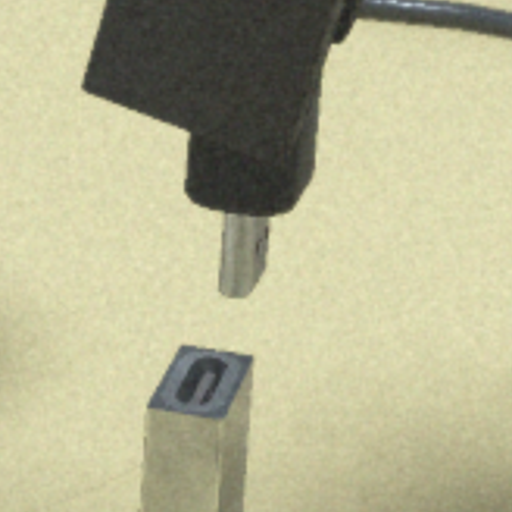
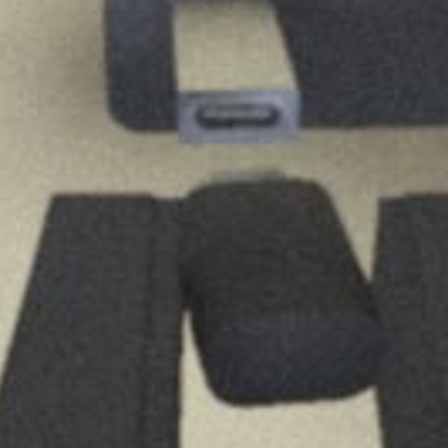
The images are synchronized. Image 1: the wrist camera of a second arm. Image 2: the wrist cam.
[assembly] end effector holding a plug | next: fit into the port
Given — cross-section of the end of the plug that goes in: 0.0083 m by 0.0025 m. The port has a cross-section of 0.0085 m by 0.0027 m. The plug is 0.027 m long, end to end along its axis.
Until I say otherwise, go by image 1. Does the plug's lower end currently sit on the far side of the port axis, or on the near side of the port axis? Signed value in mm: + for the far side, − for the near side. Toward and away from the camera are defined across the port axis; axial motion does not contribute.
-1
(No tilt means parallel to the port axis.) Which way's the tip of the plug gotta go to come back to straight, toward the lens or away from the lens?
Away
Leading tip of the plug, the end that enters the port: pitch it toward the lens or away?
Away
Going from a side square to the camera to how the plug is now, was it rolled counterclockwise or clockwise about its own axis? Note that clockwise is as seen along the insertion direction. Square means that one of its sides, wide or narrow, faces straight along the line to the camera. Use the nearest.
Clockwise
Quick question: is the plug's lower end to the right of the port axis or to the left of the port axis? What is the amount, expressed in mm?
Right, 2 mm
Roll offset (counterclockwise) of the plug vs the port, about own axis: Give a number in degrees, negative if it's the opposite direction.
0
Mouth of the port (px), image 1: (201, 380)
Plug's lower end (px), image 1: (242, 281)
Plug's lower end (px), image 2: (242, 180)
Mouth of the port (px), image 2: (238, 116)
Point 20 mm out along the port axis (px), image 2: (255, 221)
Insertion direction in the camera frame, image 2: [-0.05, -0.35, 0.94]
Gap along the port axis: 8 mm
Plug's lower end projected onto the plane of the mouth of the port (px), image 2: (235, 140)
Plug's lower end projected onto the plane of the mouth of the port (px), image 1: (234, 387)
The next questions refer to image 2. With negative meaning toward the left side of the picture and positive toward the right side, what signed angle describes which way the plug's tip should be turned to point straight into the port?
+4°
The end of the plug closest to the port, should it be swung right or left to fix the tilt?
It should be swung right.
